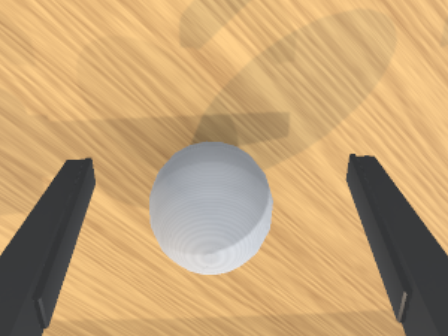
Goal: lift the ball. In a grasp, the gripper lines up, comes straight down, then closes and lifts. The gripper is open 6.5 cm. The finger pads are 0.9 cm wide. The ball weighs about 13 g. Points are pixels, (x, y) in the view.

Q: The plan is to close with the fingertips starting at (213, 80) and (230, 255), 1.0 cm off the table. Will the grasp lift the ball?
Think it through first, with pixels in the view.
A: Way in: clear.
The fingers overlap it by 2.4 cm from their tips.
Width at the pads: 3.3 cm
Once gripped, the pads press on it head-on.
Weight: about 13 g
Center of mass: (211, 204), 0.4 cm horizontally from the middle of where it's gripped
The pads can hold that.
Answer: Yes
